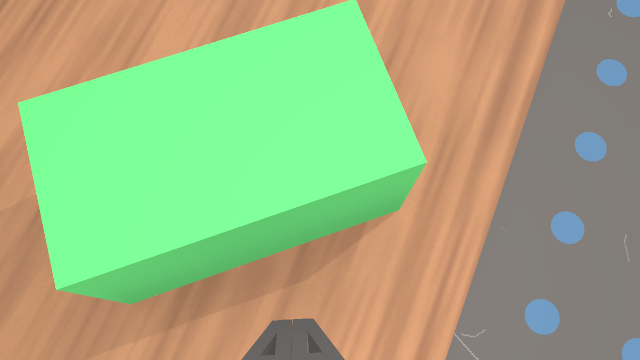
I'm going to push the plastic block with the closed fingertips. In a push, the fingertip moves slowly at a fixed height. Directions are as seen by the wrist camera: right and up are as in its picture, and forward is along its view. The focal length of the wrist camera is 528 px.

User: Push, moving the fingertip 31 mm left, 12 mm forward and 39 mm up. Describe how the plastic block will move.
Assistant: It slides, and turns clockwise by about 30° (seen from above).
